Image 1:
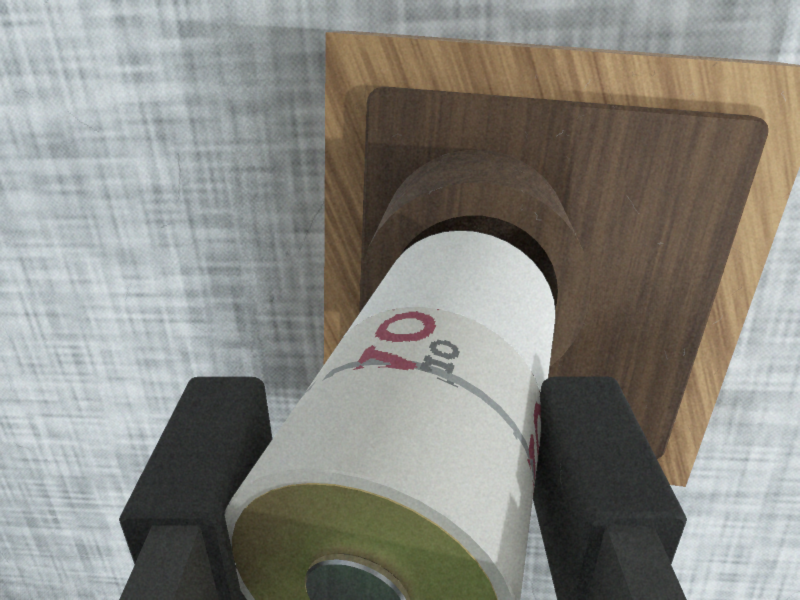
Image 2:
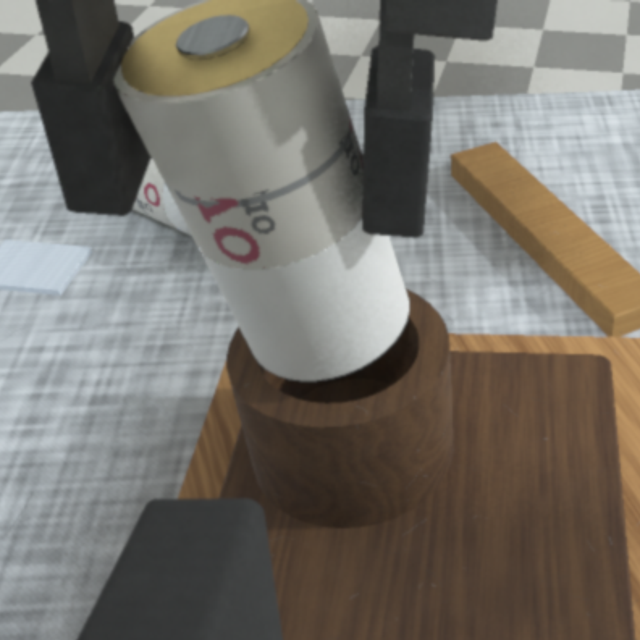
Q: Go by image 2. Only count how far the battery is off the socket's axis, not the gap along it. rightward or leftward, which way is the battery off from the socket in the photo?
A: leftward
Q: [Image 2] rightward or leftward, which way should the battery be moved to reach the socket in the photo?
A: rightward
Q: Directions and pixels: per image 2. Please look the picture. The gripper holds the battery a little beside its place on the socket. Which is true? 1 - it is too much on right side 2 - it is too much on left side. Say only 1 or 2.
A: 2
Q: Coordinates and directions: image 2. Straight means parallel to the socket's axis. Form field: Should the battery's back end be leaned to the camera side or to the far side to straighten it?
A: The back end should be leaned 2° to the far side.
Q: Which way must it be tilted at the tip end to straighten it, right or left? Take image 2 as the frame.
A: left
